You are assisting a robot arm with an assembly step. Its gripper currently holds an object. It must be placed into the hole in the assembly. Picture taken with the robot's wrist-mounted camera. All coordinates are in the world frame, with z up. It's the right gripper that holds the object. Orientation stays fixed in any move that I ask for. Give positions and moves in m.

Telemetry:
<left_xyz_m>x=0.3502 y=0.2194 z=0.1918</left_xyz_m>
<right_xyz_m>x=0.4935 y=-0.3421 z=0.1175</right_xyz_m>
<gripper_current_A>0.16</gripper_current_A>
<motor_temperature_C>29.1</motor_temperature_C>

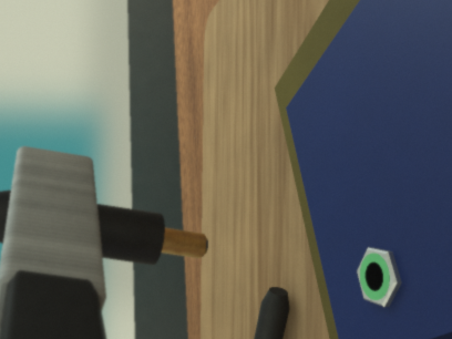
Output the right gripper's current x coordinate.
0.4935

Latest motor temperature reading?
29.1 C

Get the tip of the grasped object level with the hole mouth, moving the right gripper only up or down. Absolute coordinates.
x=0.4935 y=-0.3421 z=0.0815

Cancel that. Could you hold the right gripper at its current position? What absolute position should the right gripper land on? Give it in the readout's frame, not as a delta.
x=0.4935 y=-0.3421 z=0.1175
